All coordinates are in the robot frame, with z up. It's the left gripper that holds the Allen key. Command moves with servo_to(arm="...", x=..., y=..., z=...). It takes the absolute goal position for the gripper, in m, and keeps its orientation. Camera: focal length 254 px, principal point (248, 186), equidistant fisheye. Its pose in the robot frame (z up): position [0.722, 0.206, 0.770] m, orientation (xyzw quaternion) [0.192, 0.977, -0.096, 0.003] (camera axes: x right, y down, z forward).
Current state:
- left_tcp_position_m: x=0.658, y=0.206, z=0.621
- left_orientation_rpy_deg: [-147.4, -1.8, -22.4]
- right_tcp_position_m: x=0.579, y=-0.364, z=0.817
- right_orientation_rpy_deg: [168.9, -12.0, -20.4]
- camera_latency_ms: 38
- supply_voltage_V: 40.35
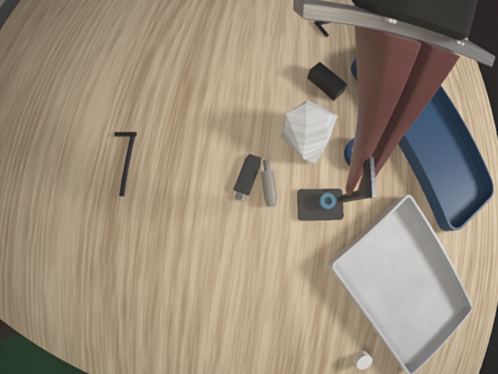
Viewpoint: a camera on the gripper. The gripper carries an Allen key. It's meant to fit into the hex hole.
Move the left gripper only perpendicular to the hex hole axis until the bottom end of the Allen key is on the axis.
servo_to(arm="left", x=0.659, y=0.203, z=0.621)
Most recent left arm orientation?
[-147.4, -1.8, -22.4]
